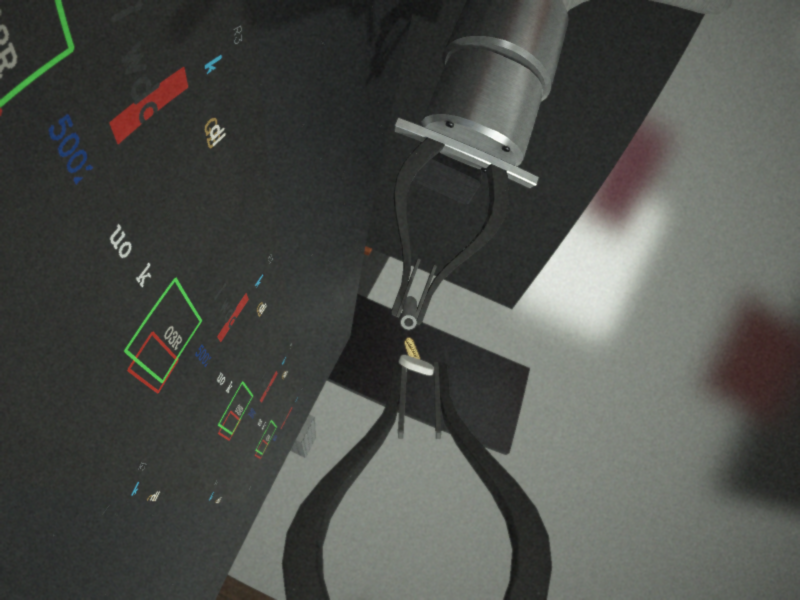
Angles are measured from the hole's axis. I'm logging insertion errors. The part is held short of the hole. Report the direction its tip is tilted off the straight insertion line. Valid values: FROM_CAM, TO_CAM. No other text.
FROM_CAM
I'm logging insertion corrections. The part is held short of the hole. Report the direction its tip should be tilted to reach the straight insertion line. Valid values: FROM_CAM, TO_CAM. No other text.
TO_CAM
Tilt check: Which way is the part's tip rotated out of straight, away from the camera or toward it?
The tip is rotated 14° away from the camera.
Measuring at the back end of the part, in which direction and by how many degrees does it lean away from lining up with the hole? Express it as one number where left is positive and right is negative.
-6°
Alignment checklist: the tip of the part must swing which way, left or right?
right
